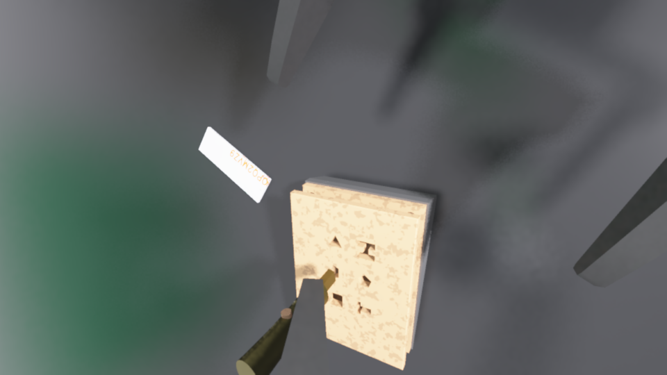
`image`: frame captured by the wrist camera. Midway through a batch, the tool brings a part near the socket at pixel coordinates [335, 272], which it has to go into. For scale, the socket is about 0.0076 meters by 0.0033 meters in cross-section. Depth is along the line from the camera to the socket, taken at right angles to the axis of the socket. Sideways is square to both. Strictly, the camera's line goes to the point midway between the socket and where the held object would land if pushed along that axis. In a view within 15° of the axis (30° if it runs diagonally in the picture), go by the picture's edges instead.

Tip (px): (332, 275)
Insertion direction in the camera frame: [0.46, -0.33, 0.82]
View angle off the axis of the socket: 45 deg
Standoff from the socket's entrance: 12 mm
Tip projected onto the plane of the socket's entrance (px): (344, 261)

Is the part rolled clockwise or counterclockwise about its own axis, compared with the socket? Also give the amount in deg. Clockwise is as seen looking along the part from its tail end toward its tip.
Counterclockwise, 7 deg

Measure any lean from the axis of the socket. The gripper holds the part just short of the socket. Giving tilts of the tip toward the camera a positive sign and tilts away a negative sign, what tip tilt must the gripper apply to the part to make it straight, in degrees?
-4°

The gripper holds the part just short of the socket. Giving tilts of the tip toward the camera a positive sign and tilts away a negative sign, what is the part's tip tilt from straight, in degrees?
+4°

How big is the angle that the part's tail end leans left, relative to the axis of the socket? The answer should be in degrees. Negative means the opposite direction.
0

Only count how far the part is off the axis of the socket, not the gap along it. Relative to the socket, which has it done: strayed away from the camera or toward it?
toward
